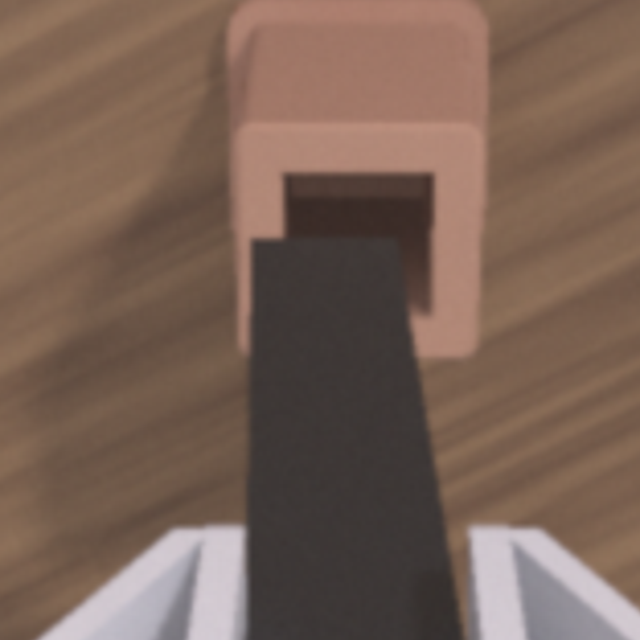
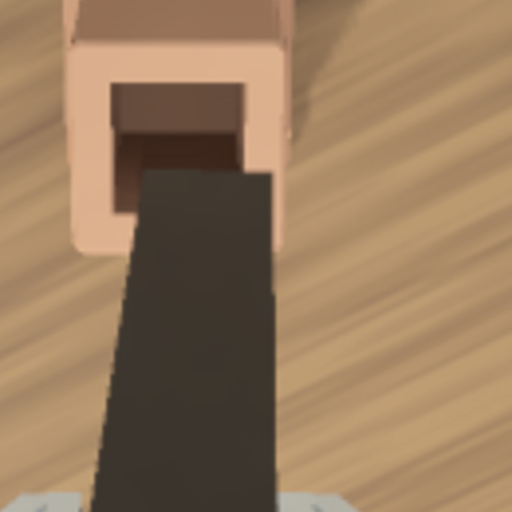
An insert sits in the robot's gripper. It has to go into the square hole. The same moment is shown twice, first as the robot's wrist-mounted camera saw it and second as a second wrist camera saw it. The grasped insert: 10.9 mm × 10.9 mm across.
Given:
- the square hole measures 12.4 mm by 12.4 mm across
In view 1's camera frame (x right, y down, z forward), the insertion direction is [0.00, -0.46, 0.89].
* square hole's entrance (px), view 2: (178, 149)
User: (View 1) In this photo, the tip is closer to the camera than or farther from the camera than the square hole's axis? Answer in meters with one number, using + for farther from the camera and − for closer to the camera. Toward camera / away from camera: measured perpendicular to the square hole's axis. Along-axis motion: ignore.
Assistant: -0.0020
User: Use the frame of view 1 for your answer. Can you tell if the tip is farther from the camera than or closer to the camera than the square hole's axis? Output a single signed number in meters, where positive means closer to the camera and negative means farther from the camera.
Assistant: 0.0020
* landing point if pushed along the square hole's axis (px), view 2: (205, 170)
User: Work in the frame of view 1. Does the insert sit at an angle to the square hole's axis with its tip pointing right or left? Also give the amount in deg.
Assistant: 2° left
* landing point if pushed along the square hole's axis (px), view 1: (326, 221)
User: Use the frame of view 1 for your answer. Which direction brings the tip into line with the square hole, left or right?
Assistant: right
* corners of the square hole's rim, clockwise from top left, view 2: (110, 82), (245, 82), (244, 215), (112, 215)
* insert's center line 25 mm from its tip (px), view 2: (201, 332)
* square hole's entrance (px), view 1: (358, 245)
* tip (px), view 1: (324, 308)
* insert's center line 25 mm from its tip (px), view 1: (331, 416)
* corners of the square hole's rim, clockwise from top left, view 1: (281, 171), (434, 171), (432, 317), (283, 317)
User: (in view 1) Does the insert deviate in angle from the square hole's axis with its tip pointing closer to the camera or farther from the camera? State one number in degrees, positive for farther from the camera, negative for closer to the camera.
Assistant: 2
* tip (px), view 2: (208, 233)
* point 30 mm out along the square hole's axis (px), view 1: (358, 371)
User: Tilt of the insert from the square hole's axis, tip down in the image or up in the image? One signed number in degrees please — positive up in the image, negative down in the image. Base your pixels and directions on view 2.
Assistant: 2
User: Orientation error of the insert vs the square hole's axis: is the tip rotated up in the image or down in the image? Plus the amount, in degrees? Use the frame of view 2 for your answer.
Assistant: 2° up
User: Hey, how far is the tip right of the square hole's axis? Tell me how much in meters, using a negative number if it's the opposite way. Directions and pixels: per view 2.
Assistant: 0.0026
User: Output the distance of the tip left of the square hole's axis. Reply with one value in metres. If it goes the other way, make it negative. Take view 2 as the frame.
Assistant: -0.0026
